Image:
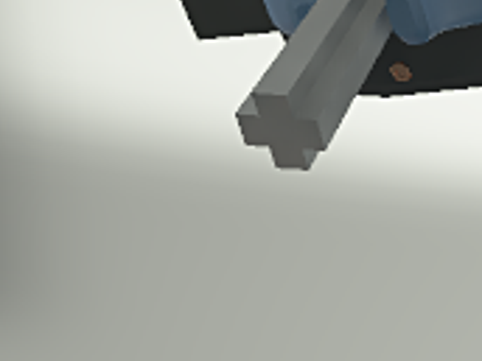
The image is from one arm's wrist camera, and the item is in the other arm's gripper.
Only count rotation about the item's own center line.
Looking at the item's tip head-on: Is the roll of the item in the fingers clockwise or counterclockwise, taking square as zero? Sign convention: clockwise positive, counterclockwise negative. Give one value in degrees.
10
